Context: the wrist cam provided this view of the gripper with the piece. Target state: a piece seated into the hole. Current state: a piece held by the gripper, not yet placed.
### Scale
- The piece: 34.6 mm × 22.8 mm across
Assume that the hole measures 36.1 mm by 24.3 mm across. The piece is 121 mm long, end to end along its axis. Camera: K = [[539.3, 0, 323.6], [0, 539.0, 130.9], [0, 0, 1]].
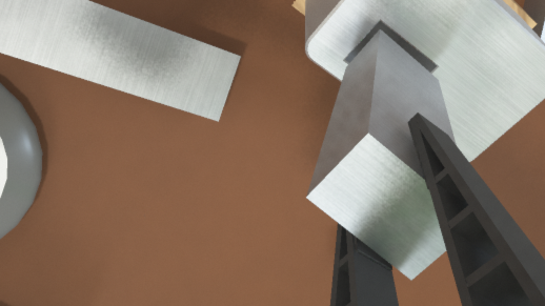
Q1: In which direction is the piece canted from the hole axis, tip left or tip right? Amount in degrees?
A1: right, 4 deg

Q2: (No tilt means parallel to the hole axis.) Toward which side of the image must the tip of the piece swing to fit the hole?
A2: Left

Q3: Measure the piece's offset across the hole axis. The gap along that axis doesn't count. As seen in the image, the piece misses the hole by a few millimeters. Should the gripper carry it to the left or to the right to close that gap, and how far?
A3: To the right, 1.0 mm

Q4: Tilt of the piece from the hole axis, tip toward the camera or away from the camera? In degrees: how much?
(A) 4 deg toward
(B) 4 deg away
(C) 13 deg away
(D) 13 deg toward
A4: C

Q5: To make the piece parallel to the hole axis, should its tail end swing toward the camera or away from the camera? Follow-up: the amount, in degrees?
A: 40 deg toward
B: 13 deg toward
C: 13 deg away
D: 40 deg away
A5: C

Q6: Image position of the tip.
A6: (392, 73)

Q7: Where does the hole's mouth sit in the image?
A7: (391, 63)

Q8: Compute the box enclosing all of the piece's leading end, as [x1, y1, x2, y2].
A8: [346, 28, 438, 115]

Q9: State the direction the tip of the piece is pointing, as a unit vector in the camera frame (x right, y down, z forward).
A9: [0.12, -0.37, 0.92]

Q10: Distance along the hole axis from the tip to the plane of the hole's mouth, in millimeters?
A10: 10.1 mm

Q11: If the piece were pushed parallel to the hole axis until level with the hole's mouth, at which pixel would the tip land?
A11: (389, 63)

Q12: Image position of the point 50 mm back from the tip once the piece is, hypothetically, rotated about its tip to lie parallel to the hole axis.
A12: (410, 134)
